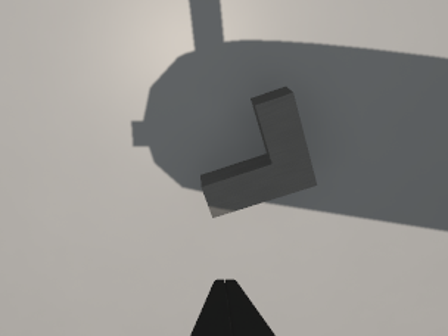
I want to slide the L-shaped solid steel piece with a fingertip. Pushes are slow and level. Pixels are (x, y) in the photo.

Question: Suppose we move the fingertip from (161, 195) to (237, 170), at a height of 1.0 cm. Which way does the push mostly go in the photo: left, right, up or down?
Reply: right

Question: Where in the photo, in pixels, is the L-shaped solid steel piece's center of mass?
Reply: (264, 161)

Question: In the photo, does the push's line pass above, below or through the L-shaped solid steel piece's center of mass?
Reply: Through it

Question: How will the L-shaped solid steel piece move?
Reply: It slides along with almost no turn.
